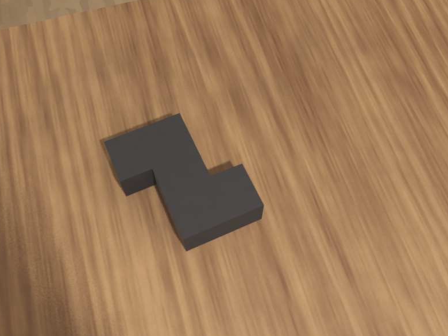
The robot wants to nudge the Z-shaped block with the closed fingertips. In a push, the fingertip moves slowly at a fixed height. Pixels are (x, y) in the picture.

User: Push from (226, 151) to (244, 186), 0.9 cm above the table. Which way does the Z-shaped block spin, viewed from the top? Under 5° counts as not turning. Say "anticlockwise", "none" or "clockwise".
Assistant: clockwise
